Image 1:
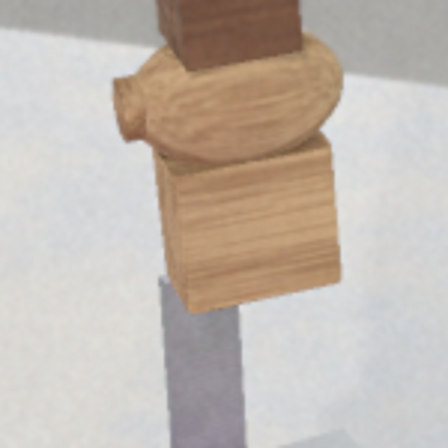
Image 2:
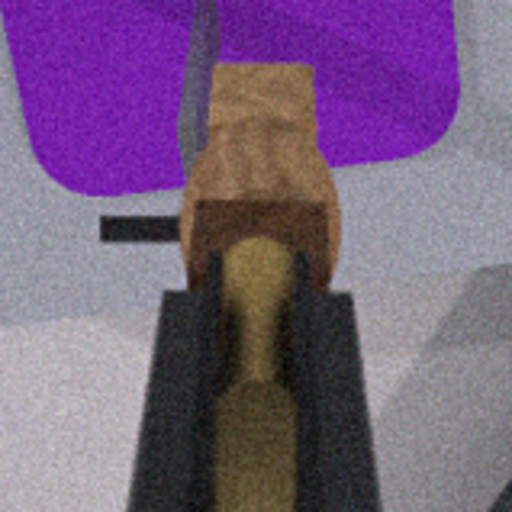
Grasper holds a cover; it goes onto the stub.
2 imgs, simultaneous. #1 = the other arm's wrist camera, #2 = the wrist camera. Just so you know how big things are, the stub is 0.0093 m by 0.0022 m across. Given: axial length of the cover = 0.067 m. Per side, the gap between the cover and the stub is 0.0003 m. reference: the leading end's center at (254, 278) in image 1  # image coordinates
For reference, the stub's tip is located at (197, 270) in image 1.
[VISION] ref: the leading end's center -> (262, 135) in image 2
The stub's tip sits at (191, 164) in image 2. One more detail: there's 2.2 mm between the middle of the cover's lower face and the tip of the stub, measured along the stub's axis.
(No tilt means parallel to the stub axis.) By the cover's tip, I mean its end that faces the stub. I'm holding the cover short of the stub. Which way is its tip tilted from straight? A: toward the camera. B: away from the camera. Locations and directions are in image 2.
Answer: A
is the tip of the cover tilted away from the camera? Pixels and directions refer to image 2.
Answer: no
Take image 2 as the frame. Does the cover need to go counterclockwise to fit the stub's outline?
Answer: Yes
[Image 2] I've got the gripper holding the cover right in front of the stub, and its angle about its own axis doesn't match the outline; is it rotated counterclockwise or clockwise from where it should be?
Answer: It's rotated 9° clockwise from where it should be.
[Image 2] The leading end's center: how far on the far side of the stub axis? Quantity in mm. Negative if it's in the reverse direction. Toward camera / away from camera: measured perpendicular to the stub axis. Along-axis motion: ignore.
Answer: -5.2
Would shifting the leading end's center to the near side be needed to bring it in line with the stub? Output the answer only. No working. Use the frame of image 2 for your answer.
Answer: No
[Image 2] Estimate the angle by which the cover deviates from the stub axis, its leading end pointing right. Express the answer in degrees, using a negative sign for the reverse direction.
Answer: 0
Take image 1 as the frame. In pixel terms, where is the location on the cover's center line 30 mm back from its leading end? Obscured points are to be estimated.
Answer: (230, 40)
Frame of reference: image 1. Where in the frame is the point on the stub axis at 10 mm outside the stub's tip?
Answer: (193, 195)
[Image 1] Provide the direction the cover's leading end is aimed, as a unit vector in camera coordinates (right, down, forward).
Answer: [0.06, 0.90, 0.43]
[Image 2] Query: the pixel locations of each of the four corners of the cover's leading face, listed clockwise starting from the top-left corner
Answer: (213, 61), (313, 62), (309, 206), (213, 205)
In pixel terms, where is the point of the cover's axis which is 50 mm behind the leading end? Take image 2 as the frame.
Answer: (257, 368)
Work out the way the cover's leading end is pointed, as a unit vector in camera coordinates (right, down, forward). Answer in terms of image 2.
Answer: [0.01, -0.46, 0.89]
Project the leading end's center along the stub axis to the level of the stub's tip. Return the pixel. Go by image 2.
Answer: (262, 128)
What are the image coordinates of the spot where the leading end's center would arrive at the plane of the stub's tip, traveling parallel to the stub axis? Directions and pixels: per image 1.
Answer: (254, 295)
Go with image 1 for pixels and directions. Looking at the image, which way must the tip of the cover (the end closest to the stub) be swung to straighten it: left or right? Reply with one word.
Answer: left
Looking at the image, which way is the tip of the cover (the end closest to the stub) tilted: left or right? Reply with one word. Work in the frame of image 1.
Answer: right
